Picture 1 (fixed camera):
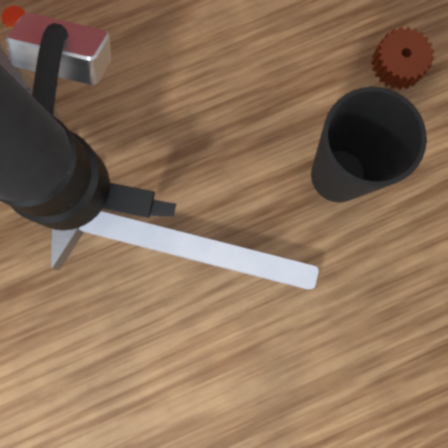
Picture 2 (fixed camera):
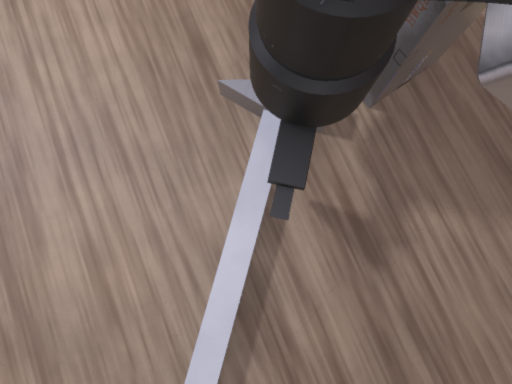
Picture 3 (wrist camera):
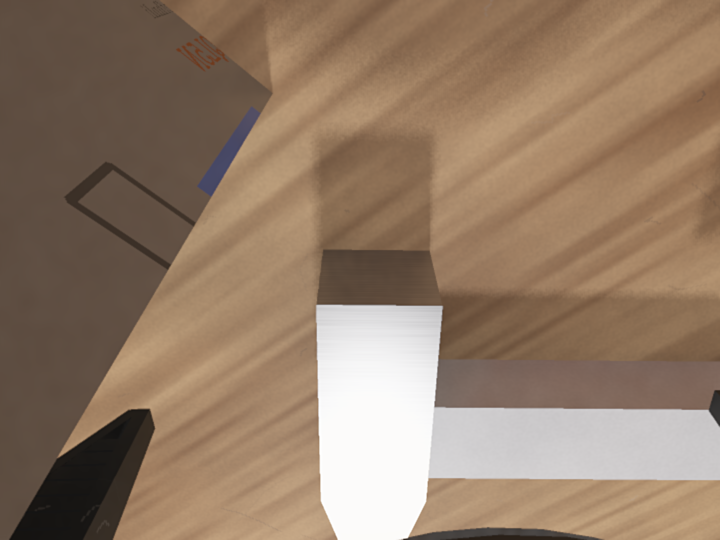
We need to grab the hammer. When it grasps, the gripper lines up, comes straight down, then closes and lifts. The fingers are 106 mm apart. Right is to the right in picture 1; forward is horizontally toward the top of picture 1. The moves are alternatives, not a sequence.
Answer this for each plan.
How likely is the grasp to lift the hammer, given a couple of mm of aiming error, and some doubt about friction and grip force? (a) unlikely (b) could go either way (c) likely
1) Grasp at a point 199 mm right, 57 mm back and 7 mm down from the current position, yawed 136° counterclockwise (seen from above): a
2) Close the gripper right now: b
